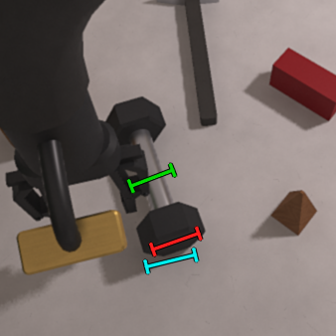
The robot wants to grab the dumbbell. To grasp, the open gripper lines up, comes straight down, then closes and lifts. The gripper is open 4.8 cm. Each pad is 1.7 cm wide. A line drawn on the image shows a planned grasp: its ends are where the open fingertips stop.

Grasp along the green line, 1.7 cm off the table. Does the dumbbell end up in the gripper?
Yes.
